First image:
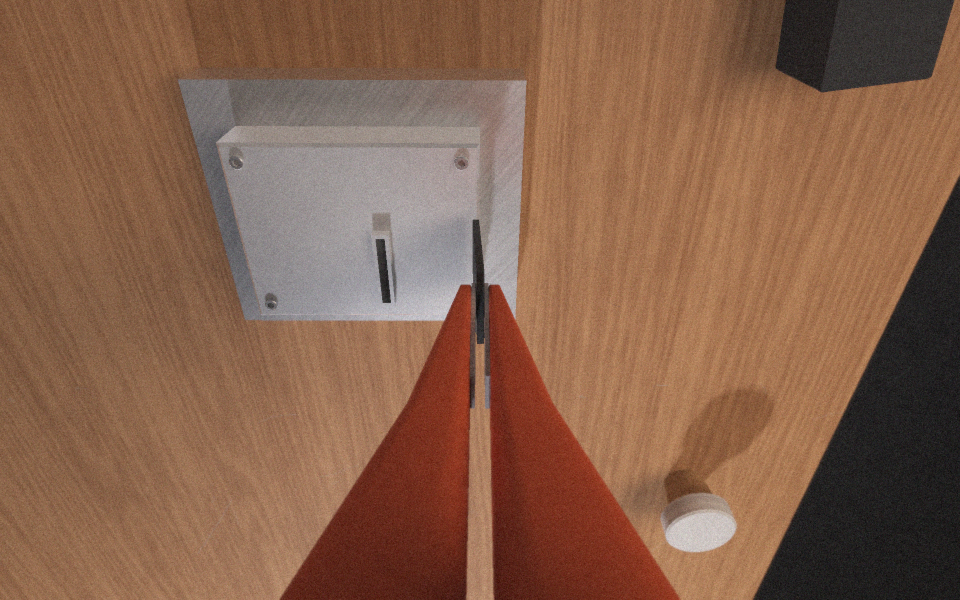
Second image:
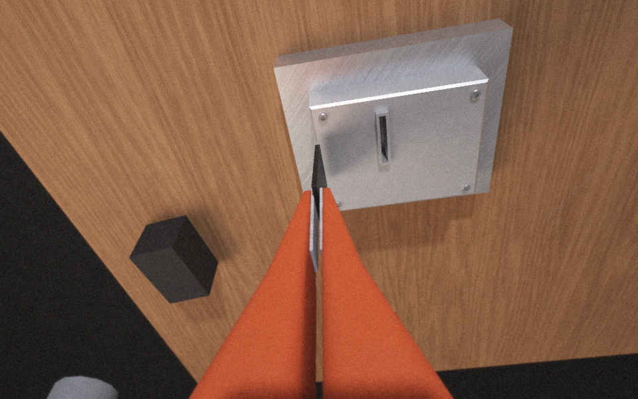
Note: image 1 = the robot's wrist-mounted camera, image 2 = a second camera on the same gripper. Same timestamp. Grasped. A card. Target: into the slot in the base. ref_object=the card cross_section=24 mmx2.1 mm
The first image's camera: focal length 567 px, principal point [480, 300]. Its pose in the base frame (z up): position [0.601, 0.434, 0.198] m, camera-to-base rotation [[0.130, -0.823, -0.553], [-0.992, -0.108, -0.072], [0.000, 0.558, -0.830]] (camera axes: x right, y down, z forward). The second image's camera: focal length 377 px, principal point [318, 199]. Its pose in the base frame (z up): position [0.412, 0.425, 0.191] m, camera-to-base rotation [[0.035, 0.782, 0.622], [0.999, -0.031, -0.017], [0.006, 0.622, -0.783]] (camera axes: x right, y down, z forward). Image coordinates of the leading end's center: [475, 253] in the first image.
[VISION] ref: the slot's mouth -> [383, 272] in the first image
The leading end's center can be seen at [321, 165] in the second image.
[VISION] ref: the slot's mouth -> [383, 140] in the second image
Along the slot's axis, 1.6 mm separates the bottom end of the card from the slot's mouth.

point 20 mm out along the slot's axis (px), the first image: [374, 306]
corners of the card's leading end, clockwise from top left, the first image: [472, 219], [479, 219], [479, 284], [472, 284]
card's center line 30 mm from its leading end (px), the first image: [480, 305]
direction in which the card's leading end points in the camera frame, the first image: [-0.05, -0.56, 0.83]
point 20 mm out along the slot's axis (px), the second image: [390, 164]
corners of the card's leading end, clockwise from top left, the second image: [315, 144], [319, 144], [327, 185], [323, 185]
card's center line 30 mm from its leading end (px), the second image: [319, 205]
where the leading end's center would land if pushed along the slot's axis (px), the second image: [321, 164]
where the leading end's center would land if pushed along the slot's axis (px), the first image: [475, 250]
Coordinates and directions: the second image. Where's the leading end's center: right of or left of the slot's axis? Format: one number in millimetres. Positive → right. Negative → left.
-31
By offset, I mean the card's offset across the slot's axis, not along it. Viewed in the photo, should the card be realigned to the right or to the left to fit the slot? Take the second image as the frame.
Right
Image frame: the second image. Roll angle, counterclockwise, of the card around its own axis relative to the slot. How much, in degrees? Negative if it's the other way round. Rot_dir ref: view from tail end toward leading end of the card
0
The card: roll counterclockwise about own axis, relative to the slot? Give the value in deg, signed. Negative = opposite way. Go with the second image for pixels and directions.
0
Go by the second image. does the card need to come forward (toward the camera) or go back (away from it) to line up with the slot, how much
forward, 8 mm
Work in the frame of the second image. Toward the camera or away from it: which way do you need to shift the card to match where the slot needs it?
Toward
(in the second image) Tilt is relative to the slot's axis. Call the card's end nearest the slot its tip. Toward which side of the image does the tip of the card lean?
Right
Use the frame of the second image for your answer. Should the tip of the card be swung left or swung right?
It should be swung left.
